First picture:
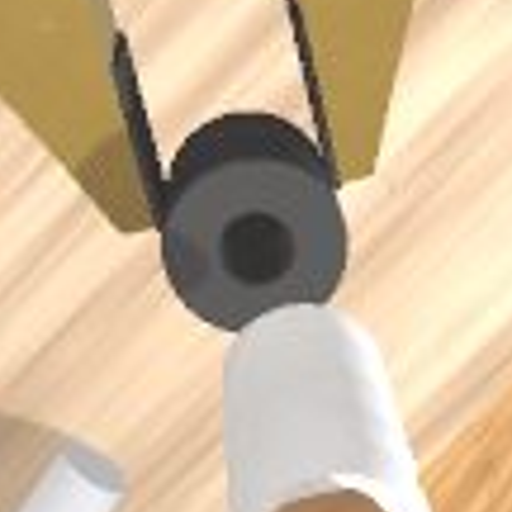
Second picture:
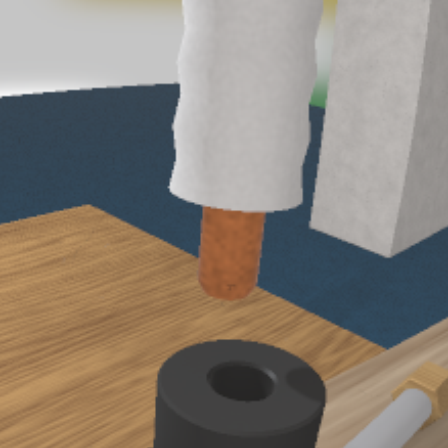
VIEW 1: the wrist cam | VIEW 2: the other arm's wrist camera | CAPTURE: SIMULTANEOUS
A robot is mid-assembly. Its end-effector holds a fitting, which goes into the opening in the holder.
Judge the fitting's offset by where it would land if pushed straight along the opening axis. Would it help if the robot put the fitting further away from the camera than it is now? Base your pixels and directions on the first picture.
No
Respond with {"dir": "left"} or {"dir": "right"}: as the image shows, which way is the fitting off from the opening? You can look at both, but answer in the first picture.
{"dir": "right"}
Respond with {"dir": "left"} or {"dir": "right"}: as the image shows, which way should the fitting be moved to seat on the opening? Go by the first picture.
{"dir": "left"}
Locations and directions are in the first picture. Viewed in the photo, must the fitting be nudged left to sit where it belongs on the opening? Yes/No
Yes
